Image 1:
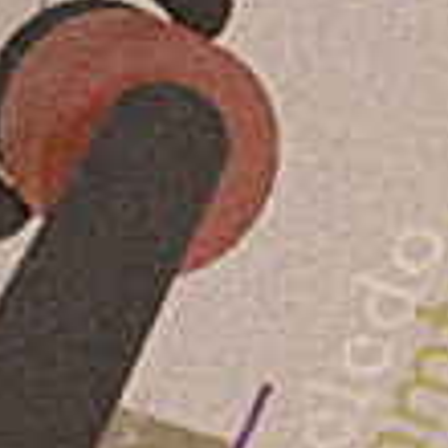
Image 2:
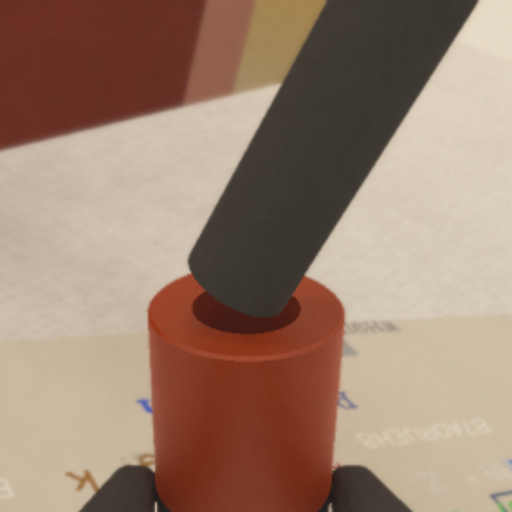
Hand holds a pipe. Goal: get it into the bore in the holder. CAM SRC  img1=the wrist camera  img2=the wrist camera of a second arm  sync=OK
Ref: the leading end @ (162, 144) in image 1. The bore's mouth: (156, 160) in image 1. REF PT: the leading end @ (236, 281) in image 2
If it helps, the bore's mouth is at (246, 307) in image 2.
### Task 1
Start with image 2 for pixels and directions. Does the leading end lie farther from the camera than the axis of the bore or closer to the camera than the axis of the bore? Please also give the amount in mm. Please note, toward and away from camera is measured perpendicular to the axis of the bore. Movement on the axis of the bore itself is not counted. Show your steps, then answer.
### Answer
Image 2: leading end at (236, 281), bore at (246, 307)
Image 1: leading end at (162, 144), bore at (156, 160)
Let g be the gap along the axis, d the offset away from image 2's camera, and s the offset to the right in image 2
s ≈ -1.1 mm
In image 2 it looks 2.8 mm out along the axis: 0.88 g + 0.47 d = 2.8
In image 1 it looks -0.4 mm out along the axis: 0.25 g + 0.96 d - 0.16 s = -0.4
Solving: g = 4.1 mm, d = -1.7 mm
So: closer, 1.7 mm
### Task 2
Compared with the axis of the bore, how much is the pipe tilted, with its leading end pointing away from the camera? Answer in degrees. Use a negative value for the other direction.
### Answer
4
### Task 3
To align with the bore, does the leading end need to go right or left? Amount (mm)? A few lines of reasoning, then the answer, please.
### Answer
Leading end at (236, 281), bore at (246, 307)
Gap along the axis ≈ 4.1 mm
Pushed straight in, it lands at (236, 314)
Its miss has a component of 9.9 px left
Scale that way ≈ 8.82 px/mm
Offset = 9.9 / 8.82 = 1.1 mm
So: right, 1.1 mm
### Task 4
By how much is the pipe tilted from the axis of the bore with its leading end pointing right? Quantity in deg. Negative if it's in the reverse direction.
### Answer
-27
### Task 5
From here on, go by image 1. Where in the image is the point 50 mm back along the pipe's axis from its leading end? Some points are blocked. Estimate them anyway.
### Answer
(20, 420)
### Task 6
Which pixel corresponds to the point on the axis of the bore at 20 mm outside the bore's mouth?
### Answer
(203, 197)
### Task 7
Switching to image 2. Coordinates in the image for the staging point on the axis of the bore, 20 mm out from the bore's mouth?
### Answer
(249, 133)
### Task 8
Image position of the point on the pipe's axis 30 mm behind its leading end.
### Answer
(384, 30)
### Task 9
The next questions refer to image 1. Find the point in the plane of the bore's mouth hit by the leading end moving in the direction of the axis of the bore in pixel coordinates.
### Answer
(154, 138)
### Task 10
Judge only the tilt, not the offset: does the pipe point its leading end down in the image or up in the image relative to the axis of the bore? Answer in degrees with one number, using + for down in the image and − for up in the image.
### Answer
-16
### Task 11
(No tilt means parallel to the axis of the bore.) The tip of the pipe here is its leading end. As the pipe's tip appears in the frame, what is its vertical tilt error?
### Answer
Tip tilted up
